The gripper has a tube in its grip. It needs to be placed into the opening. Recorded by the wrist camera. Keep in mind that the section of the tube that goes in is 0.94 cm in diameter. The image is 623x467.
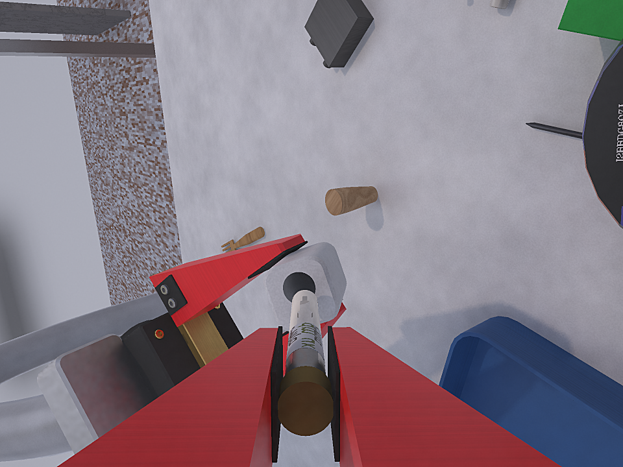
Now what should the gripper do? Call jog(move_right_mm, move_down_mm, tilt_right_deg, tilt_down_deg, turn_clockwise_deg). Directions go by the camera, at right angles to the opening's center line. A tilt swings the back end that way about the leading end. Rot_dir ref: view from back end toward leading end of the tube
jog(-2.9, -3.8, -9, -1, 0)
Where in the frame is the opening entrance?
[299, 288]
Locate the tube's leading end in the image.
[304, 301]
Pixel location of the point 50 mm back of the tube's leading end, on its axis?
[305, 353]
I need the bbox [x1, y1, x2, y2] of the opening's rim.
[282, 272, 315, 304]
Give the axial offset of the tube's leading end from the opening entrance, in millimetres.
5 mm
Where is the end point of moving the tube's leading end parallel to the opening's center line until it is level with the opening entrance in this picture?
[306, 298]
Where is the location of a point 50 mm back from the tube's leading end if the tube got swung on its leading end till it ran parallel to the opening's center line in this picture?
[275, 350]
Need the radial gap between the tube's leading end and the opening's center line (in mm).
5 mm
